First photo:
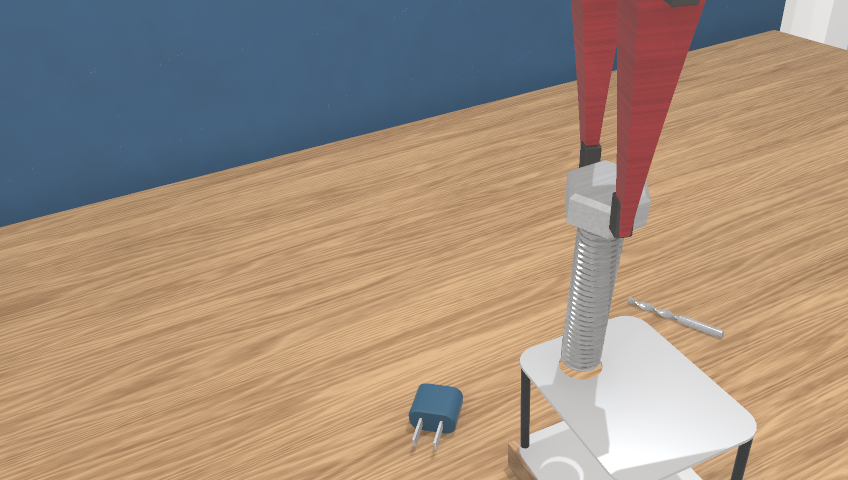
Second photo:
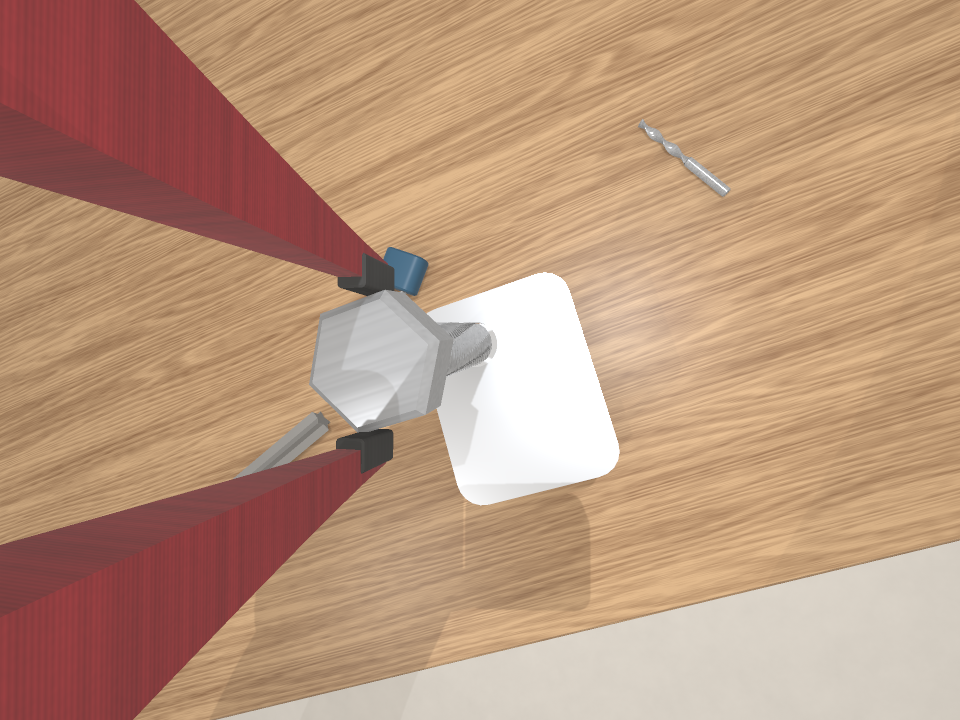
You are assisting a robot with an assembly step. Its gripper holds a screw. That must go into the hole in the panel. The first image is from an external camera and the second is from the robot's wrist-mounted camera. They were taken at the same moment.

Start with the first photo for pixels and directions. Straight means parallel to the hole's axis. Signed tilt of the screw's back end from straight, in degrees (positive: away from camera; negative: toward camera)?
-8°

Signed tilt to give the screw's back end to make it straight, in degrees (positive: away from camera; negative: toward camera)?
+8°

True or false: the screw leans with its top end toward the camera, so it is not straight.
True

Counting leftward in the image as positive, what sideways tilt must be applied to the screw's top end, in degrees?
3°

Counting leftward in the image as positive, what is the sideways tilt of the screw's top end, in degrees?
-3°

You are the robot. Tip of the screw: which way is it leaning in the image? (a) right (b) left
b
